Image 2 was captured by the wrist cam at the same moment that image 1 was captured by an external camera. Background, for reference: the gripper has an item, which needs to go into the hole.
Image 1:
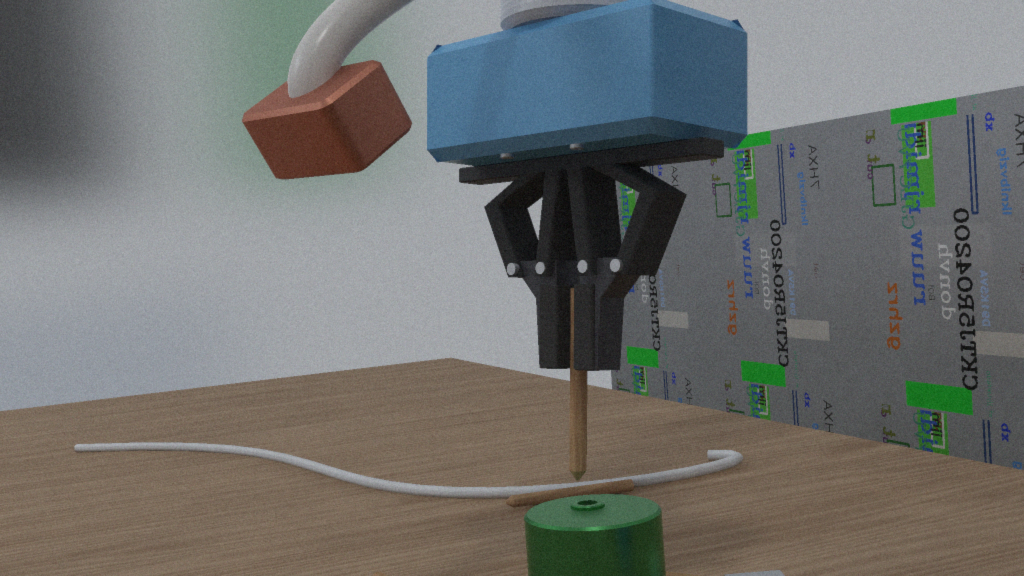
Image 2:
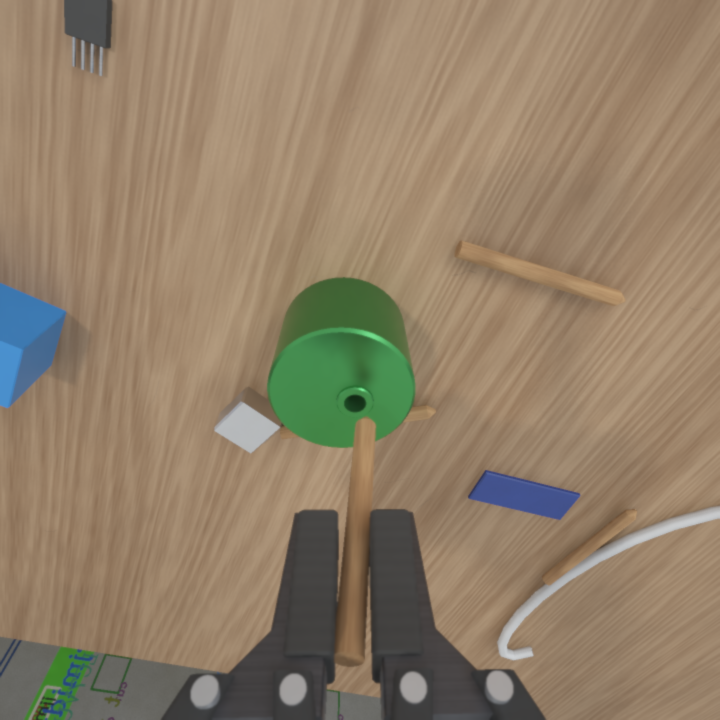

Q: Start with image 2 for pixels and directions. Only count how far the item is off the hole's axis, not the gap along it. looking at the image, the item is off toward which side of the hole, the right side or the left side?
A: the right side
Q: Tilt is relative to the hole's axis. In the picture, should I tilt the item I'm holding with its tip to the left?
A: Yes
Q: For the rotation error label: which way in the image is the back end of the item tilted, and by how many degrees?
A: Left, 4°
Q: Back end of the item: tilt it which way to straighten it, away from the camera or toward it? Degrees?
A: Toward the camera, 2°
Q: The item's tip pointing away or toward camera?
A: toward
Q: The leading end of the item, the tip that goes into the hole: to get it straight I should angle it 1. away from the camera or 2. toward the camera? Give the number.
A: 1
